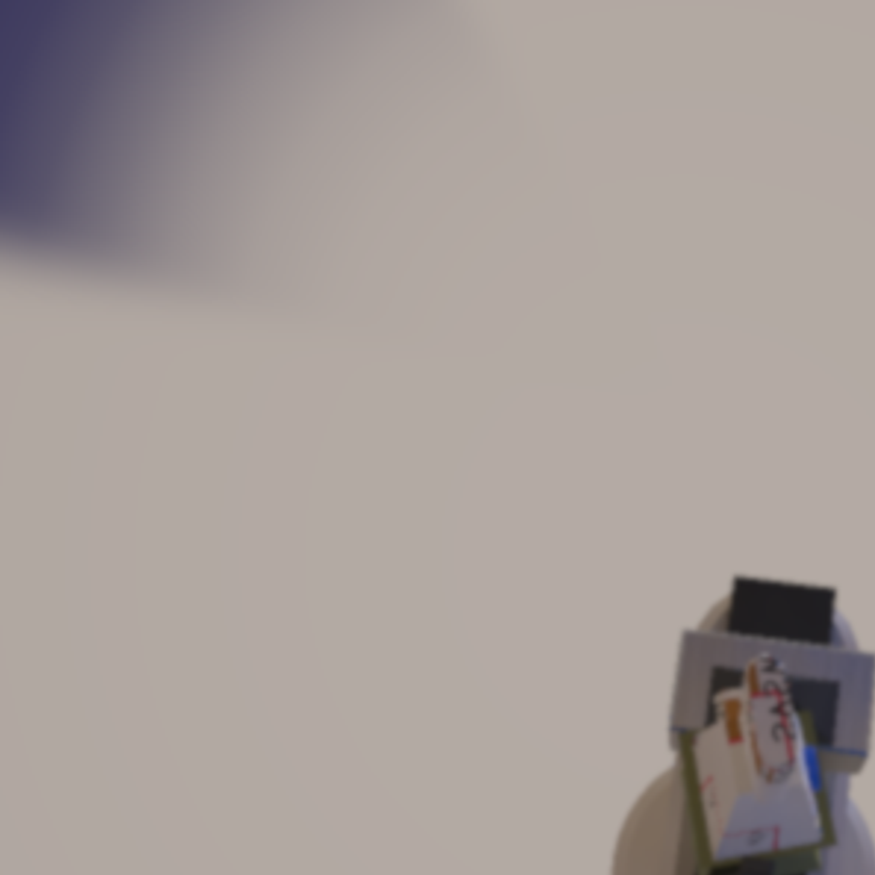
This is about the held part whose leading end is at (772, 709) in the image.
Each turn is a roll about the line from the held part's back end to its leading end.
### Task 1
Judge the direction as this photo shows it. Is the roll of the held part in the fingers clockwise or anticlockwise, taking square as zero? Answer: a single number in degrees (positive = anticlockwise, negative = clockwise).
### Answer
17
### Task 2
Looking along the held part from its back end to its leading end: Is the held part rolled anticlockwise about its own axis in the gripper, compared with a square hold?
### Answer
No
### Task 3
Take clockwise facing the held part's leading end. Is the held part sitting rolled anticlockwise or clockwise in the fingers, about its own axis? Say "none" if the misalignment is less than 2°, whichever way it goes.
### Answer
Anticlockwise
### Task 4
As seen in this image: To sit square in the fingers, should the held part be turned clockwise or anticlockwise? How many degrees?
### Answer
Clockwise, 17°
